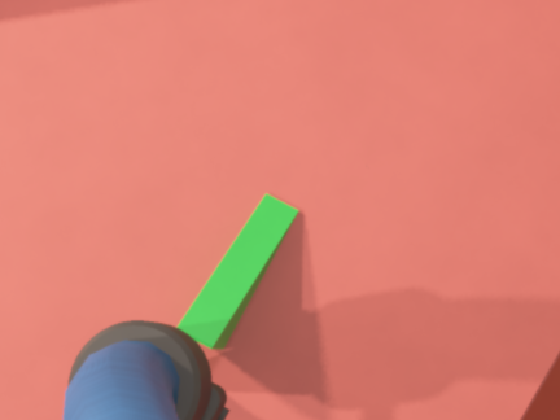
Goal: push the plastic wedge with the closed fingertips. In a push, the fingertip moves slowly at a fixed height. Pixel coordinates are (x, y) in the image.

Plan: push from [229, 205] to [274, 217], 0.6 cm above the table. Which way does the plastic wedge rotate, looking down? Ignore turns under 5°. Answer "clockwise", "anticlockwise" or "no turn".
clockwise
